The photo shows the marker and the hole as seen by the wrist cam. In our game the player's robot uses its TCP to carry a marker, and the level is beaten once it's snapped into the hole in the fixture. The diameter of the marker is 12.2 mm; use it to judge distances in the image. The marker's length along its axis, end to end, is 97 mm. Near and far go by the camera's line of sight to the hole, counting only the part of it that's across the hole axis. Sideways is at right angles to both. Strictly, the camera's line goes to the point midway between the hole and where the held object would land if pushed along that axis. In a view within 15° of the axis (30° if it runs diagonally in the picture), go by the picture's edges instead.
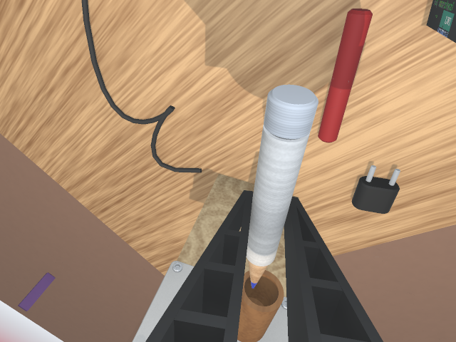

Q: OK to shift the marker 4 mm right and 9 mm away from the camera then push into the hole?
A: Not yet. Tilt the marker's back end 5° right and 6° away from the camera, pivoting on its leading end. Then make that move, and guide it straight in.
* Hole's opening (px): (261, 289)
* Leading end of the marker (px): (252, 287)
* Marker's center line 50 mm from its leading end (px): (267, 219)
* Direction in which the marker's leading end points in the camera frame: [-0.04, 0.74, 0.67]
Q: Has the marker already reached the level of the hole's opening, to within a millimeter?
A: No
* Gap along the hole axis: 13 mm
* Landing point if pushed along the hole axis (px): (247, 300)
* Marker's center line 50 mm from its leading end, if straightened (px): (282, 214)
